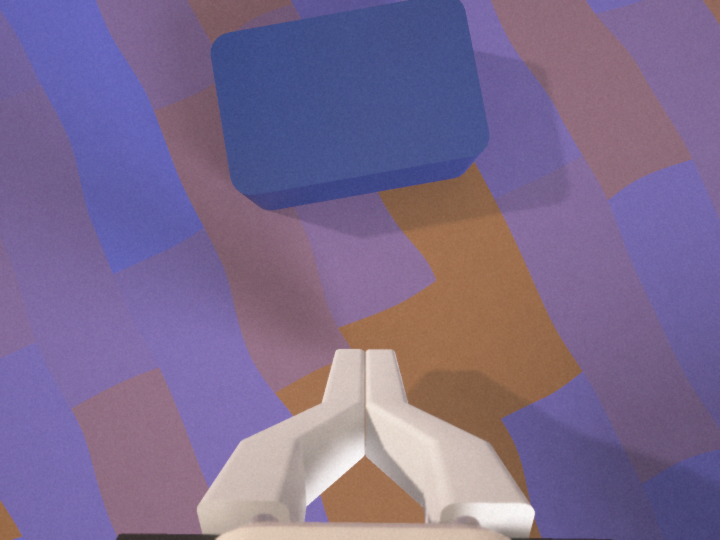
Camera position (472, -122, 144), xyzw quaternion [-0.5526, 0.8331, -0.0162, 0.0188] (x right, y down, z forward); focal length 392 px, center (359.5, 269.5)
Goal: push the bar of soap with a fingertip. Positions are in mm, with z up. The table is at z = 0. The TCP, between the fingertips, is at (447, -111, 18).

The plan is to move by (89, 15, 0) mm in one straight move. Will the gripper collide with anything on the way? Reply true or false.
true

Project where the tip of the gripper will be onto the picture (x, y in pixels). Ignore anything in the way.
(218, 141)

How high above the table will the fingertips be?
18 mm
